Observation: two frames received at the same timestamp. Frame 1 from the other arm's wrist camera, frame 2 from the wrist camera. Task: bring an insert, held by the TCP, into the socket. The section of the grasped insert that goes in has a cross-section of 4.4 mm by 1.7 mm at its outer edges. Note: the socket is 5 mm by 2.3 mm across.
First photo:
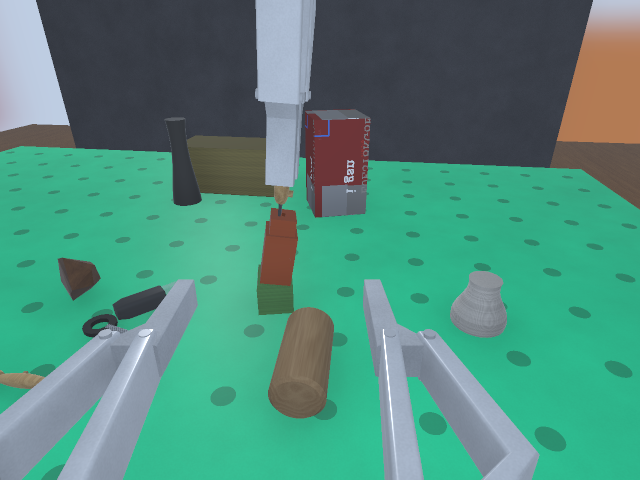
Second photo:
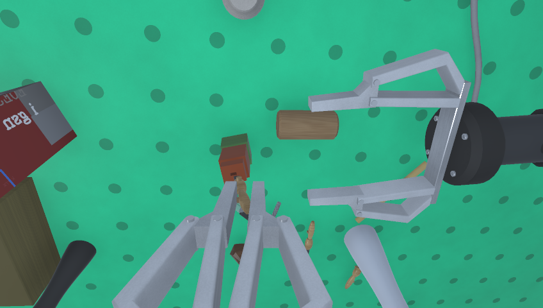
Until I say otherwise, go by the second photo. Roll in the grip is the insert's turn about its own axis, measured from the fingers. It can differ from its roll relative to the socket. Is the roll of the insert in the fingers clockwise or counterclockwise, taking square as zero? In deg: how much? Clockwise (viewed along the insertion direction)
Hard to tell from this view: somewhere between 18° clockwise and 24° counterclockwise. I'd look again from closer, or from another side.
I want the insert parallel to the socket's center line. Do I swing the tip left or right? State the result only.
right
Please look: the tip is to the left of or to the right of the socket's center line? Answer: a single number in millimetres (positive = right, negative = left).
3
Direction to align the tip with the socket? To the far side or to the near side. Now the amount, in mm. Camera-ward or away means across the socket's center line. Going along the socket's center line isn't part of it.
2 mm to the near side
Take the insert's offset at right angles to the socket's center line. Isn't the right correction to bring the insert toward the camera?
Yes
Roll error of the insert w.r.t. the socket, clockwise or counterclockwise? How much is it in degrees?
Hard to tell from this view: probably between 43° clockwise and 1° clockwise. A closer look or another angle would help.
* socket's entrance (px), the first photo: [283, 214]
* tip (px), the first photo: [279, 214]
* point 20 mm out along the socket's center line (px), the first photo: [288, 184]
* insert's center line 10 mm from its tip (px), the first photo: [280, 200]
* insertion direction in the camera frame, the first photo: [-0.17, 0.89, 0.42]
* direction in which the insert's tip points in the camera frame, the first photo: [-0.13, 0.80, 0.59]
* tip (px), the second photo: [236, 176]
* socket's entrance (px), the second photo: [233, 173]
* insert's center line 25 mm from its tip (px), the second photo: [241, 191]
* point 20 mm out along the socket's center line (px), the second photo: [231, 184]
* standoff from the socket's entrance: 1 mm
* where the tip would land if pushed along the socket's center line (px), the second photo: [236, 176]
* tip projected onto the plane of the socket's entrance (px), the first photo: [279, 215]
